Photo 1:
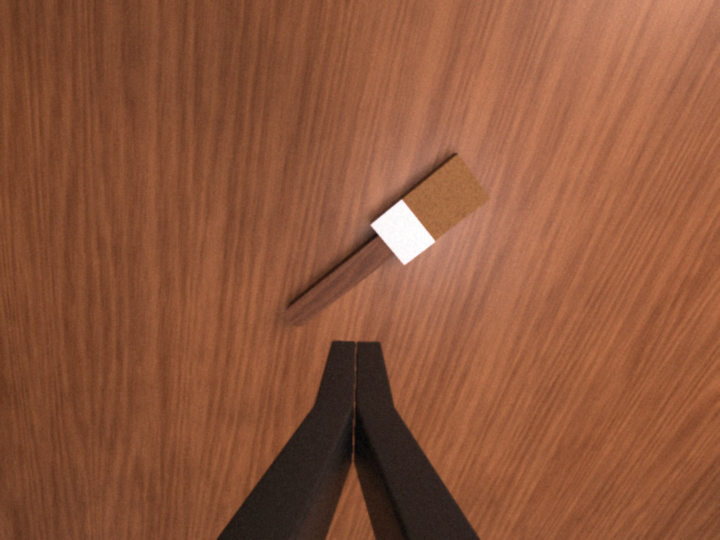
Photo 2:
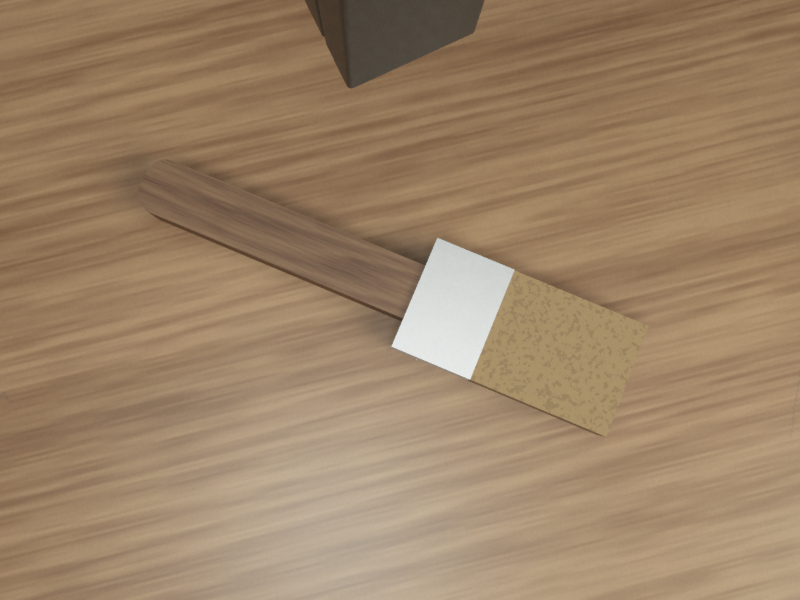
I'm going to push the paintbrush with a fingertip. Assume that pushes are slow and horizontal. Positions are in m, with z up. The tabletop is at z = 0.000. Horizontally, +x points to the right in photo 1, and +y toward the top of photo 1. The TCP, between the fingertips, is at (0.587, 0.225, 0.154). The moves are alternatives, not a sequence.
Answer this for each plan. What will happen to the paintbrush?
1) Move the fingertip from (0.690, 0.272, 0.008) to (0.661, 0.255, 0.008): It slides along with almost no turn.
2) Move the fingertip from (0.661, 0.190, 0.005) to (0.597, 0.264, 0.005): It slides, and turns counterclockwise by about 40° (seen from above).
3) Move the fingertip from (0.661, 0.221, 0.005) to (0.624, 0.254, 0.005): It slides, and turns counterclockwise by about 25° (seen from above).
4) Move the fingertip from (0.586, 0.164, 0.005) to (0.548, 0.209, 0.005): It slides, and turns clockwise by about 30° (seen from above).
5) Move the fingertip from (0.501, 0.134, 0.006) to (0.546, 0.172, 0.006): It slides along with almost no turn.
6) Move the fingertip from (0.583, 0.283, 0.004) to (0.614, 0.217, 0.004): It slides, and turns clockwise by about 20° (seen from above).
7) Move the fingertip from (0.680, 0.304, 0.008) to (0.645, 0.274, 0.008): It slides along with almost no turn.
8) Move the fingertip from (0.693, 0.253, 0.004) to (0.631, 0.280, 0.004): It slides, and turns counterclockwise by about 25° (seen from above).
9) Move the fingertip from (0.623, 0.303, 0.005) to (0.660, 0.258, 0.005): It slides, and turns clockwise by about 20° (seen from above).
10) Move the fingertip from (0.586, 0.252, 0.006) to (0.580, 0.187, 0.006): It slides, and turns counterclockwise by about 20° (seen from above).
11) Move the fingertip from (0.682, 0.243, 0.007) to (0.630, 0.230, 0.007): It slides, and turns counterclockwise by about 15° (seen from above).
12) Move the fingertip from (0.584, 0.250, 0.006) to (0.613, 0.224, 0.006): It slides, and turns clockwise by about 15° (seen from above).
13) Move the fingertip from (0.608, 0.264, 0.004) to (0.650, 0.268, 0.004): It slides, and turns clockwise by about 15° (seen from above).
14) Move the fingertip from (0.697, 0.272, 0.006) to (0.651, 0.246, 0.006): It slides along with almost no turn.
